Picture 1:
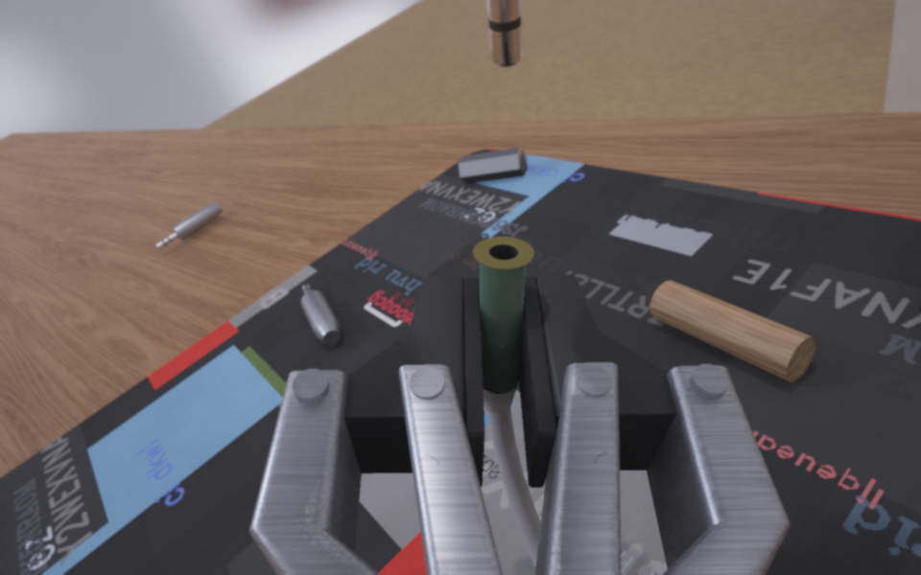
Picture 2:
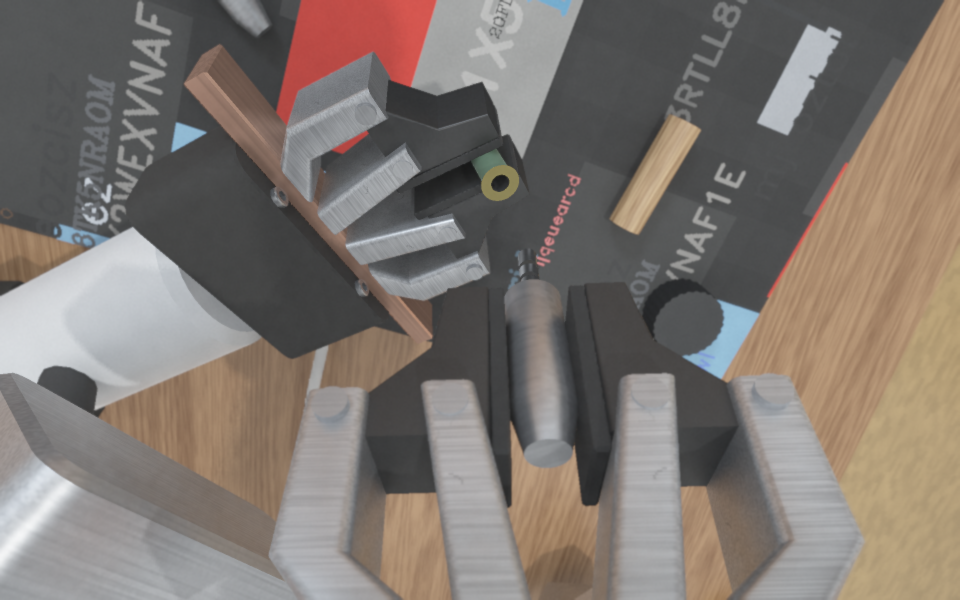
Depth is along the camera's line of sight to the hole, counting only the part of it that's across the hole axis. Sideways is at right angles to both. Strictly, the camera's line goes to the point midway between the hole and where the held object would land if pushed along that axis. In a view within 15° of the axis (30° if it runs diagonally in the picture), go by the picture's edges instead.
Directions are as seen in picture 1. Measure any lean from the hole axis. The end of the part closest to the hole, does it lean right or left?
It leans right.
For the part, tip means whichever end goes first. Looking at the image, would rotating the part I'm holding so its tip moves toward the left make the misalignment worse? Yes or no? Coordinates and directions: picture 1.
No
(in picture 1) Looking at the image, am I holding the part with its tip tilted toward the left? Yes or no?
No
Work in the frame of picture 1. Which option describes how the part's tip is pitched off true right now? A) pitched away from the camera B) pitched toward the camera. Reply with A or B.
A
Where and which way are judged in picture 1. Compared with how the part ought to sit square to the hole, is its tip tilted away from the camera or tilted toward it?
Away from the camera
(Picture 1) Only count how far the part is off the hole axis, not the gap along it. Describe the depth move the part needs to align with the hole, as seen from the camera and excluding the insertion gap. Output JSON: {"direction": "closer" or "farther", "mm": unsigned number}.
{"direction": "farther", "mm": 2.5}
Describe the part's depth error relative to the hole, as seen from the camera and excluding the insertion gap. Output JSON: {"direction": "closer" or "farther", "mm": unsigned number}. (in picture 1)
{"direction": "closer", "mm": 2.5}
